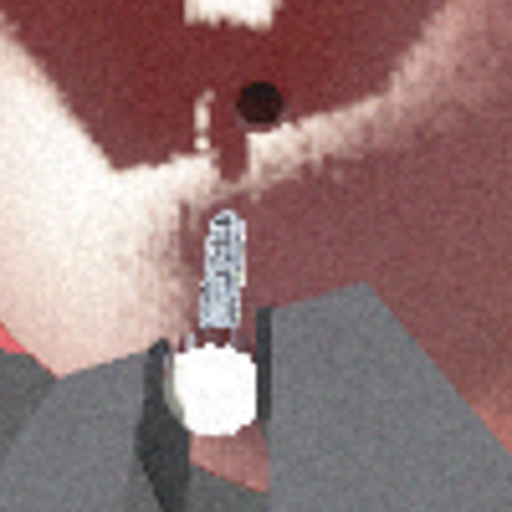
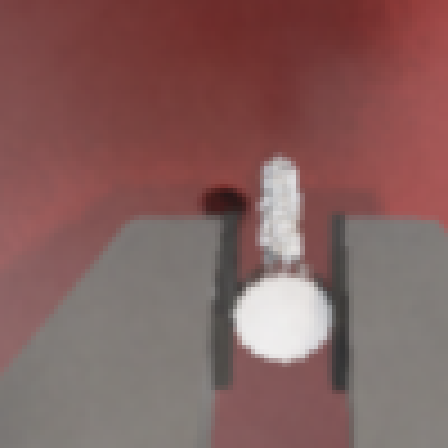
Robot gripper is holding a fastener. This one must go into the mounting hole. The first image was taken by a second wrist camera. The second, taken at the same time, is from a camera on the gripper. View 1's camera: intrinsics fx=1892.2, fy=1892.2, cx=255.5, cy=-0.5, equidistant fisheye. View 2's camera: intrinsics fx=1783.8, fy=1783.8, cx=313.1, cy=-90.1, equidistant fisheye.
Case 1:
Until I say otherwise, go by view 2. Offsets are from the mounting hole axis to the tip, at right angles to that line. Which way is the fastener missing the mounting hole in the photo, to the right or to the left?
It's missing it to the right.
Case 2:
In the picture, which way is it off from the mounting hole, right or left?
right
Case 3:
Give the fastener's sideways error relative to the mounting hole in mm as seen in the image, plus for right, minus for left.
+5 mm
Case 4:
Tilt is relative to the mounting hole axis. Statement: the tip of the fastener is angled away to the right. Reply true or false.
false
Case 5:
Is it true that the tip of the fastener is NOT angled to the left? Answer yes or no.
no
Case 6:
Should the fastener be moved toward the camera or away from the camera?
away from the camera
